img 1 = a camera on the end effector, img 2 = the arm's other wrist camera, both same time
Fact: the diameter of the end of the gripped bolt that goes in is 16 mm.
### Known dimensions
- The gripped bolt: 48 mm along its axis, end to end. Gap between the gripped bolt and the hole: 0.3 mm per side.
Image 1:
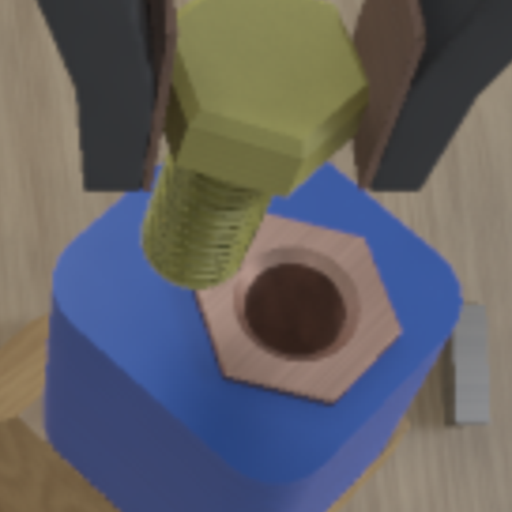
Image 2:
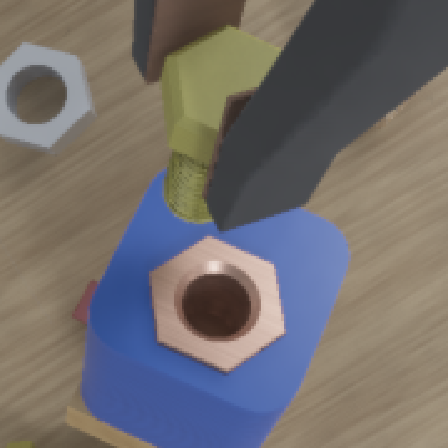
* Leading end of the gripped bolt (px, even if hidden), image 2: (196, 192)
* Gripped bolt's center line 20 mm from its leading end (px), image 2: (211, 152)
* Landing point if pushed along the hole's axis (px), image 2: (185, 232)
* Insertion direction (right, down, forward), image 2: [-0.02, 0.45, 0.90]
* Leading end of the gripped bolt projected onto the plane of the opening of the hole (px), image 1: (177, 304)
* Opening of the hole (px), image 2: (217, 301)
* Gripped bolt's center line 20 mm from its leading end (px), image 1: (220, 173)
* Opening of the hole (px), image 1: (297, 303)

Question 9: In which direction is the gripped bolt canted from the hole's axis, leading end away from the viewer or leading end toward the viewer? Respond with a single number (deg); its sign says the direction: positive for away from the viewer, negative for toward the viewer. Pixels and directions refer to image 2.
4

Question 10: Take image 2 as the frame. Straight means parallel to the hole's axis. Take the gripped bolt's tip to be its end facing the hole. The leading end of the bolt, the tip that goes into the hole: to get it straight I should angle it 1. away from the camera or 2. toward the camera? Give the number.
2
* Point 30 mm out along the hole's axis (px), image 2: (238, 243)

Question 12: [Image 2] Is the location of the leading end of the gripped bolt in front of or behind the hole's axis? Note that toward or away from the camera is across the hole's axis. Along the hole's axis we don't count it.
Behind
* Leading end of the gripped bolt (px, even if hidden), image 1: (191, 244)

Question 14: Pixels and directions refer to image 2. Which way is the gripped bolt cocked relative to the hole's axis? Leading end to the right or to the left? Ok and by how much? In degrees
3° left

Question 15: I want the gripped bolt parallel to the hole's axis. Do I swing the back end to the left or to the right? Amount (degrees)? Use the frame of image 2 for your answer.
3° left
